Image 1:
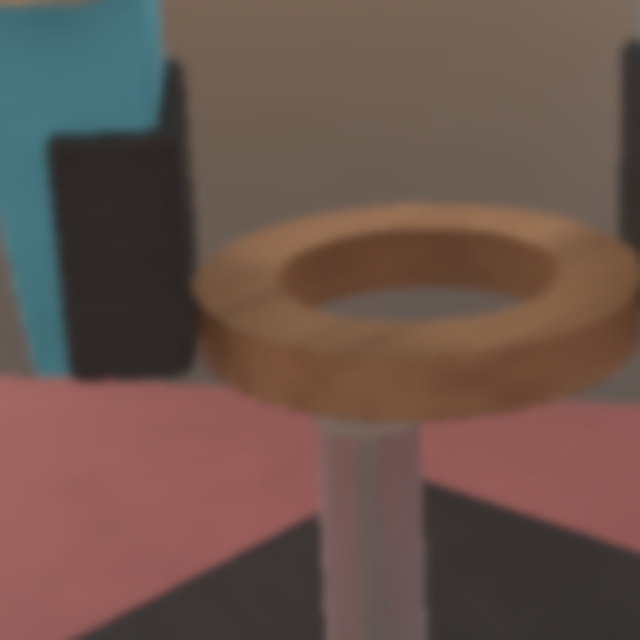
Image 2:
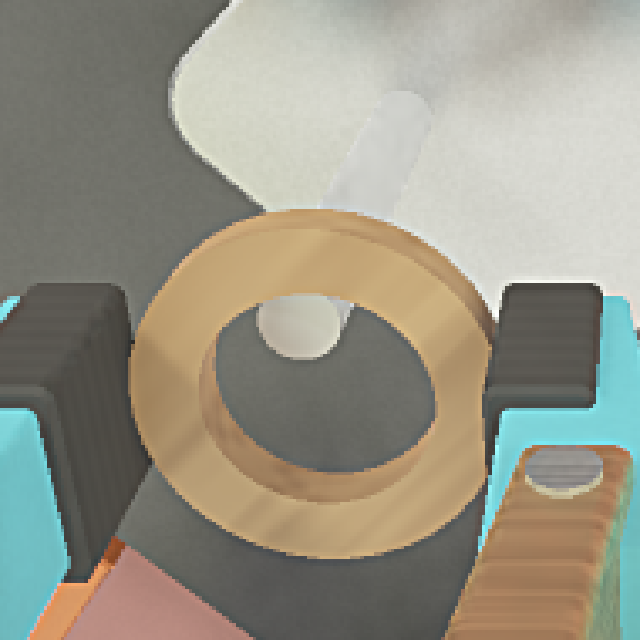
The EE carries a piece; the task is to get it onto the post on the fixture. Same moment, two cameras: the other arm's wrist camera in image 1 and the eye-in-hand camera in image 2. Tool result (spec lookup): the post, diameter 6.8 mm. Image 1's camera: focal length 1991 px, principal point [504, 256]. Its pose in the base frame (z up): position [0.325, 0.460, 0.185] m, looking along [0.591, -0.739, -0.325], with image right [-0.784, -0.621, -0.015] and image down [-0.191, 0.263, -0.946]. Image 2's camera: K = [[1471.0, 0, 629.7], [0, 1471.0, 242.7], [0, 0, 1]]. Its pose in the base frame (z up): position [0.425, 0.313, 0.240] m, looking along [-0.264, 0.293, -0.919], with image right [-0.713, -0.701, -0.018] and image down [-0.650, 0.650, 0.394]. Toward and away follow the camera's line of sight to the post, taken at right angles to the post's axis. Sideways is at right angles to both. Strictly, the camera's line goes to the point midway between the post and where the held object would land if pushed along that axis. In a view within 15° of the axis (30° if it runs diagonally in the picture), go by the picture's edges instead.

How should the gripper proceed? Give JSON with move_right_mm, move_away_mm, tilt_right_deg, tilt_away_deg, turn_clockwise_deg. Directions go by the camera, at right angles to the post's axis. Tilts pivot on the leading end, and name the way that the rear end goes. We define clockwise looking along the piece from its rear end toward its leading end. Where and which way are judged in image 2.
{"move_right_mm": -3.9, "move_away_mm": 0.3, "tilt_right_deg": 0, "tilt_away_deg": 0, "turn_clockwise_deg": 0}
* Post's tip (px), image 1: [367, 416]
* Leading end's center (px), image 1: [421, 335]
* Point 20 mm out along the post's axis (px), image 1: [355, 123]
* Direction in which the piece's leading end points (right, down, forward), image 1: [0.02, 0.95, 0.33]
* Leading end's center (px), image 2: [329, 374]
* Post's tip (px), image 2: [299, 322]
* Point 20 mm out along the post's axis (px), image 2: [234, 449]
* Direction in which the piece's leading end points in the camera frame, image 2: [0.02, -0.39, 0.92]
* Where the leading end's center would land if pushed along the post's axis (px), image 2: [344, 339]
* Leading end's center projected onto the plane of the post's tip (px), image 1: [423, 422]
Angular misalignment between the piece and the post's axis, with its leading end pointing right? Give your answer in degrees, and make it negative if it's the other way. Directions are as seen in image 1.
0
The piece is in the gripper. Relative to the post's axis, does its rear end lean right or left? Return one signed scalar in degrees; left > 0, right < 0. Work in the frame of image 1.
0
